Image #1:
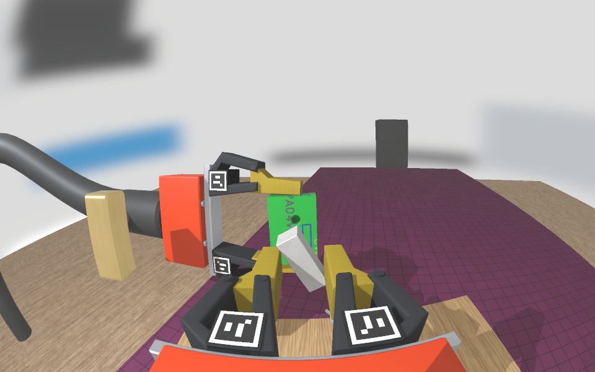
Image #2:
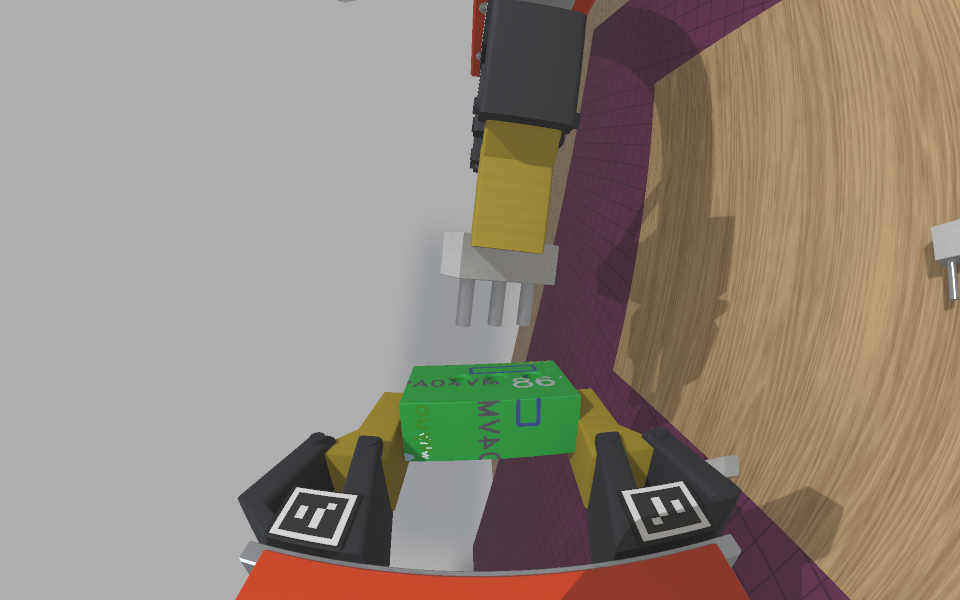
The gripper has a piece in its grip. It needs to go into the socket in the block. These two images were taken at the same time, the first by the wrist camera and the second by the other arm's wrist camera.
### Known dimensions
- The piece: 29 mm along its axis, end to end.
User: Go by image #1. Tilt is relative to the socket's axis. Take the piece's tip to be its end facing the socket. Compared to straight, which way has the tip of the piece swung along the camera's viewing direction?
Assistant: Toward the camera

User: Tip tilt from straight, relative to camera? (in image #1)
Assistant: 8° toward the camera.

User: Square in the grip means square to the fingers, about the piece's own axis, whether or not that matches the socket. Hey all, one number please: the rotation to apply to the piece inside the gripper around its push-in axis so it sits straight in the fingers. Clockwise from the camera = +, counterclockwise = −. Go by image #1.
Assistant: 28°

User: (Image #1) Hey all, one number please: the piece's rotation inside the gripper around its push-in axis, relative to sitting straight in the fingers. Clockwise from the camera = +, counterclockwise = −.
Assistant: -28°

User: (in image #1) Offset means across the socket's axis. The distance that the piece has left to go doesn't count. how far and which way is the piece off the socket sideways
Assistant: 4.6 mm right

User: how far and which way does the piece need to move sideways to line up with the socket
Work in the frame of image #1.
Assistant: 4.6 mm left

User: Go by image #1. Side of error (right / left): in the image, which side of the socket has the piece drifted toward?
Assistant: Right

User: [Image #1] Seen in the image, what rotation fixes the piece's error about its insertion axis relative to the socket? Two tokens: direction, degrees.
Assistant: clockwise 28

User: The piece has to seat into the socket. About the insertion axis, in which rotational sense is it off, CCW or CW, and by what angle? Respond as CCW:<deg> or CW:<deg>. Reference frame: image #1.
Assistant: CCW:28
